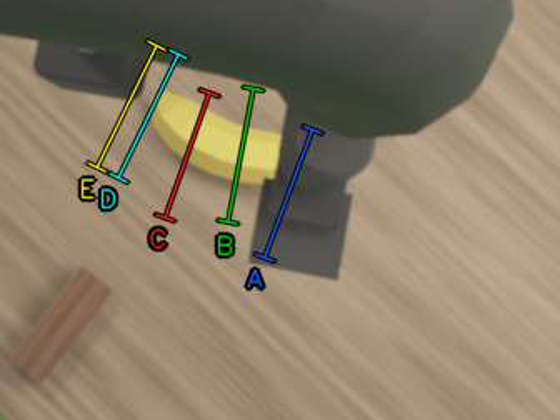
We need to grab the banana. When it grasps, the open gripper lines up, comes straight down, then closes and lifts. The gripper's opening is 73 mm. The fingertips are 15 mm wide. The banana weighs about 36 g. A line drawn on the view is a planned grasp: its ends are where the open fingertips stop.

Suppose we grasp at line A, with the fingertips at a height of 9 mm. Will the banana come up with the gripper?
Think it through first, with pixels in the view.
Open fingertips: (264, 257) and (312, 129)
Way in: clear.
The fingers overlap it by 12 mm from their tips.
They meet a corner or a slope.
That's too steep for friction to hold.
Answer: No
